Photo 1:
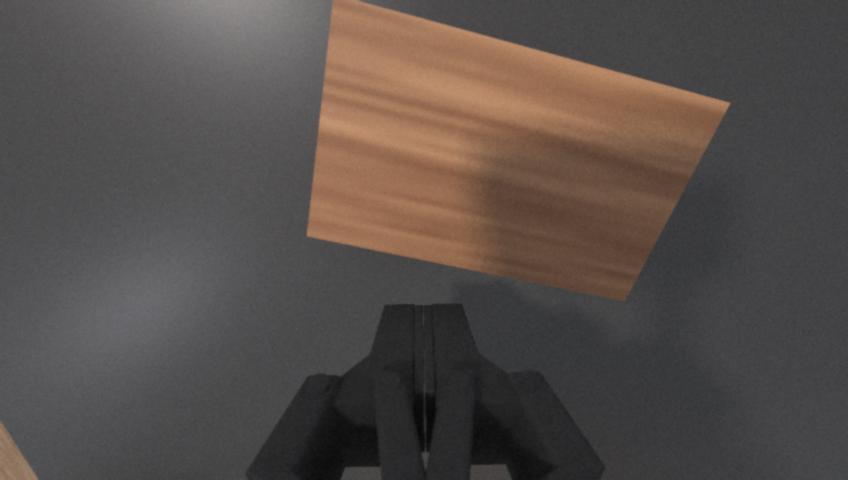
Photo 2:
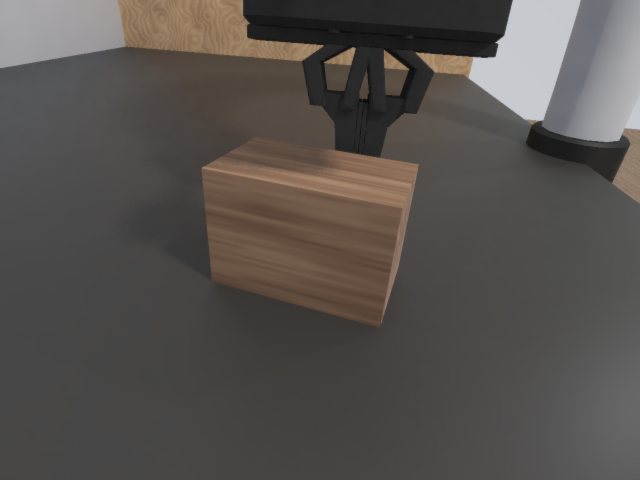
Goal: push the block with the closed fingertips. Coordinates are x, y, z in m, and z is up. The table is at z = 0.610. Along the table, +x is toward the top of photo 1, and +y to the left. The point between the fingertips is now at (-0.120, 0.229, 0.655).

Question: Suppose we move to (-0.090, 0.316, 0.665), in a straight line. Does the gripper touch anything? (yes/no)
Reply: no
